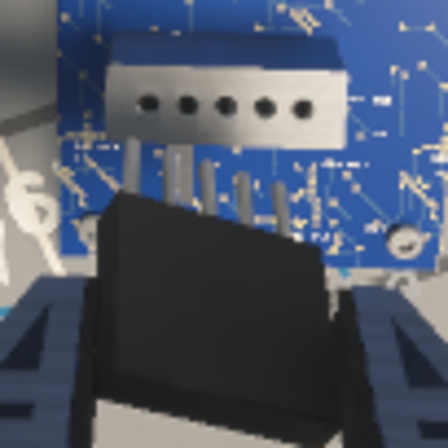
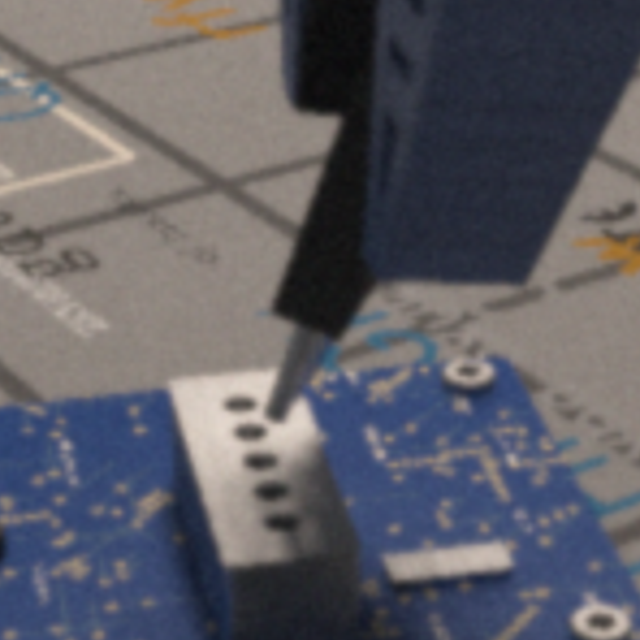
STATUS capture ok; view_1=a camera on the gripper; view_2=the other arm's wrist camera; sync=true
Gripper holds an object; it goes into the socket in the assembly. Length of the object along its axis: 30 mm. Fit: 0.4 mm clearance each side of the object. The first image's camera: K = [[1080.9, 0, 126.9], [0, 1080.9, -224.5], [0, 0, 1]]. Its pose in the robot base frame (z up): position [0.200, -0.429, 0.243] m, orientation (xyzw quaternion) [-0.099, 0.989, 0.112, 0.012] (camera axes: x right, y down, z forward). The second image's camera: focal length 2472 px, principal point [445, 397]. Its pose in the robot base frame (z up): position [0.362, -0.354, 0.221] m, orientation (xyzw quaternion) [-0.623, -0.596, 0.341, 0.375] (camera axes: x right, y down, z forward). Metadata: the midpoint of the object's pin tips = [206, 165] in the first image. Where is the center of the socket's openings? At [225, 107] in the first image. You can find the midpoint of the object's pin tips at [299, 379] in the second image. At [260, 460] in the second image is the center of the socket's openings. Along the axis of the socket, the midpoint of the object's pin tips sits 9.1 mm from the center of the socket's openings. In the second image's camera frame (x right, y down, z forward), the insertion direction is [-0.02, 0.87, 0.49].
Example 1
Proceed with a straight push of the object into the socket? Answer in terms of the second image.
Not yet. Tilt the object's rear end 20 deg left and 6 deg to the near side, pivoting on its leading end. Turn it 24 deg counterclockwise, as seen from its rear end. Shift the object 0.0034 m left and 0.0022 m to the far side. Then push it straight in.
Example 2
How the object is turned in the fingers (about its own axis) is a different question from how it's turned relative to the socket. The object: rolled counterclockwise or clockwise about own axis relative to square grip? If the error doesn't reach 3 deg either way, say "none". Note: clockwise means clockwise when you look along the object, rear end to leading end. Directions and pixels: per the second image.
clockwise
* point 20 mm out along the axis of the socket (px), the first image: [233, 198]
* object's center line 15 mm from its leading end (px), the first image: [213, 278]
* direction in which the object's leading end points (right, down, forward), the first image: [0.00, -0.55, 0.84]
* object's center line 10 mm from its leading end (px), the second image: [339, 273]
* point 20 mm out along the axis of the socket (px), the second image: [256, 251]
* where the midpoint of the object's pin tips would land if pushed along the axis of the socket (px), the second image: [299, 473]
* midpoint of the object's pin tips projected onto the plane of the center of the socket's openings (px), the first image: [204, 126]
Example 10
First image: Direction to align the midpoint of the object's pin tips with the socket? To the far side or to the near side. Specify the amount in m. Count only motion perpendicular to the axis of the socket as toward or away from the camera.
0.0027 m to the near side
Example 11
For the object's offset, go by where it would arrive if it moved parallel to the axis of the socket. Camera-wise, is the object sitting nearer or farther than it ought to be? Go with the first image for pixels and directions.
farther
